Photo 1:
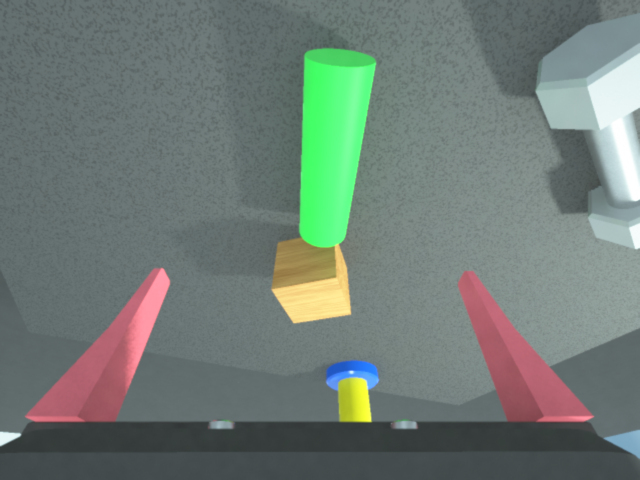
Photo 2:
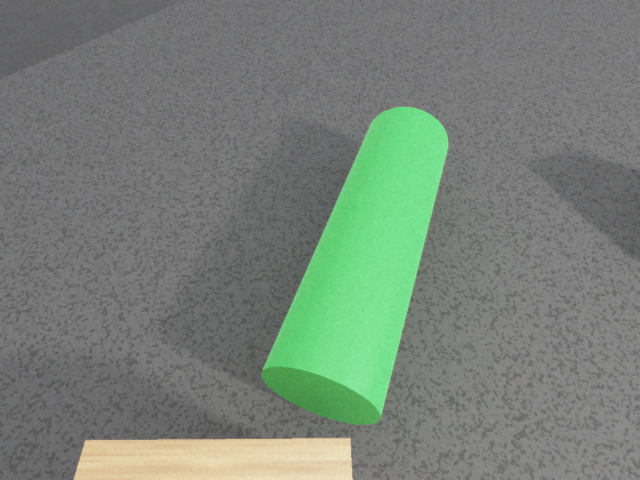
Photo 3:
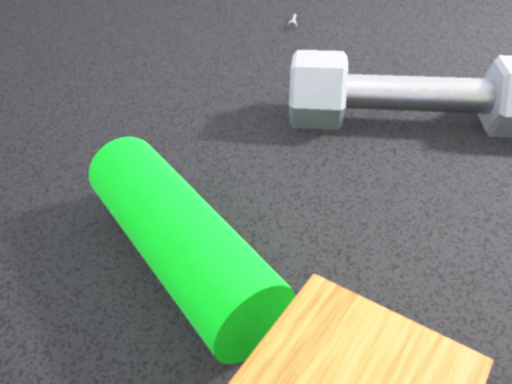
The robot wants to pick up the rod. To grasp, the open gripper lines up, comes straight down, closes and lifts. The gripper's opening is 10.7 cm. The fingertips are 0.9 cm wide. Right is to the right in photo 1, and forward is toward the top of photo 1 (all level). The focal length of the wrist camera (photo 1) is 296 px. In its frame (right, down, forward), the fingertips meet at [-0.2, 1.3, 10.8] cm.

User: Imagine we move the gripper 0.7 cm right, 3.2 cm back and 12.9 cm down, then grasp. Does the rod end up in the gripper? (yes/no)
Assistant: yes

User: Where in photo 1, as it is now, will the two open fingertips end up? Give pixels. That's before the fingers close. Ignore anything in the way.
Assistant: [254, 166] and [397, 168]

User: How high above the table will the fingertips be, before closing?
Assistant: 1.9 cm

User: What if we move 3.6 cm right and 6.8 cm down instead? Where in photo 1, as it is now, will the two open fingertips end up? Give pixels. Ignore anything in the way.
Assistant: [282, 173] and [484, 176]

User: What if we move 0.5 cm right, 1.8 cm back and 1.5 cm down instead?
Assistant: [204, 273] and [446, 275]
